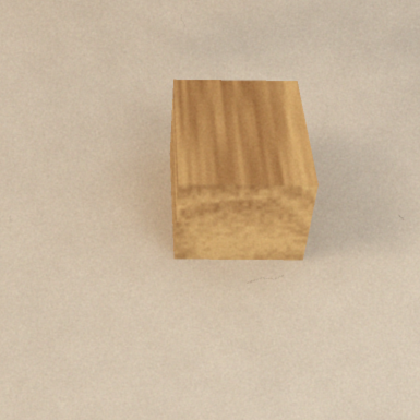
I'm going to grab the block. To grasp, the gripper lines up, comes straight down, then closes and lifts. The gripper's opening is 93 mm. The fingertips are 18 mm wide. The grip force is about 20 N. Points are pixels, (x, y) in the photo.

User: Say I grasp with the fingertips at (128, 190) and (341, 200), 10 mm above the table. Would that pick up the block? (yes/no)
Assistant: yes
